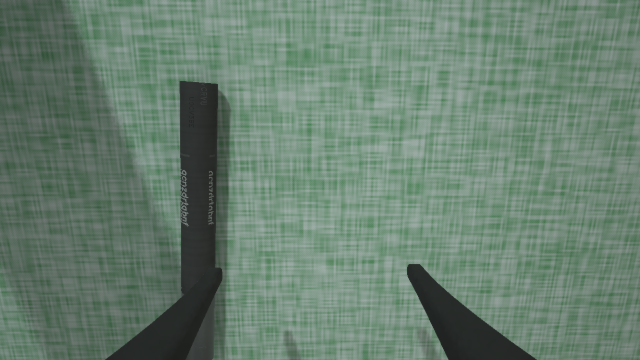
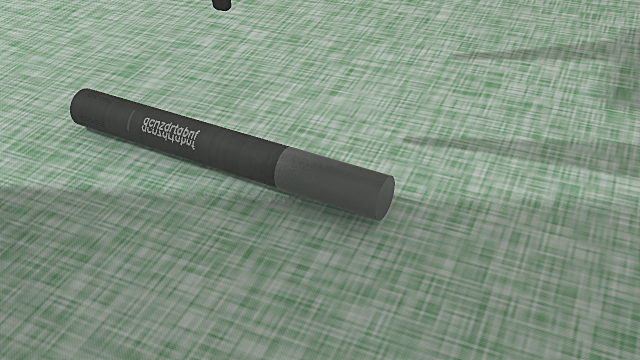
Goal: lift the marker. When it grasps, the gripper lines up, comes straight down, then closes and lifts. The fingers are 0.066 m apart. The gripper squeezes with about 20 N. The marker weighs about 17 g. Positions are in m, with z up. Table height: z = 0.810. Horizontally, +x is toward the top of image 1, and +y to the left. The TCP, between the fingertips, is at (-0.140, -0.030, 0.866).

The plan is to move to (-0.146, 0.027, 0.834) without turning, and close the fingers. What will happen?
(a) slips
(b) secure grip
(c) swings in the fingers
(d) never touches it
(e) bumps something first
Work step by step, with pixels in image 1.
Open fingertips: (110, 252) and (261, 249)
Their height above the table: 0.024 m
Way in: clear.
Between the pads: nothing. They close 0.008 m short of it.
Answer: d

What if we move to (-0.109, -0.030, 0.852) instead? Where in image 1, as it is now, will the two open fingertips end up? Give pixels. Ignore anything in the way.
(226, 177) and (402, 175)

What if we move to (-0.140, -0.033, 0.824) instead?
(250, 229) and (391, 227)

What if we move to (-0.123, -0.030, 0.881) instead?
(206, 246) and (423, 242)
